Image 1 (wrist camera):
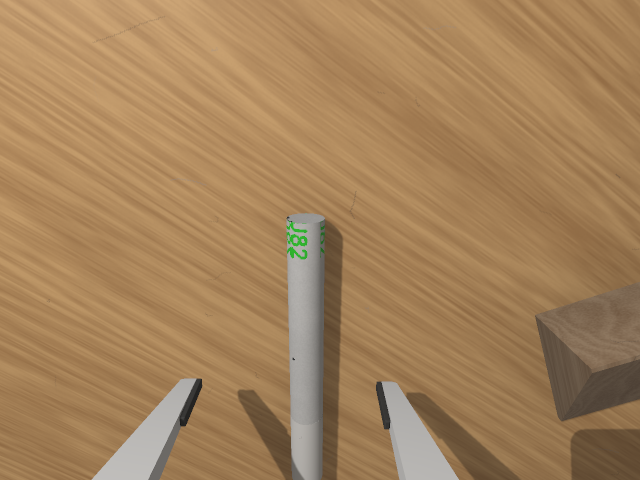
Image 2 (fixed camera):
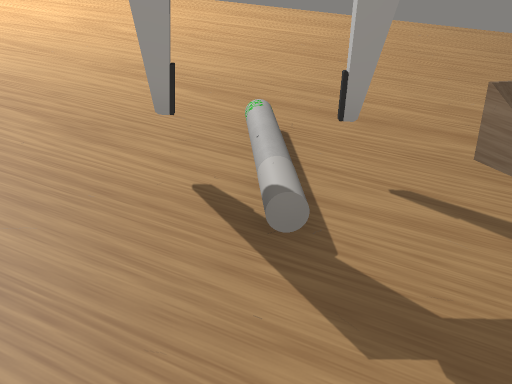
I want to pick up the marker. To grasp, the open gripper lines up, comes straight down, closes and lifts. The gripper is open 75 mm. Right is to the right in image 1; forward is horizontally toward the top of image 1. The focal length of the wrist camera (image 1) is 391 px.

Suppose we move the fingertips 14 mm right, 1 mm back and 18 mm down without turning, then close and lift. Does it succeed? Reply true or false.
true
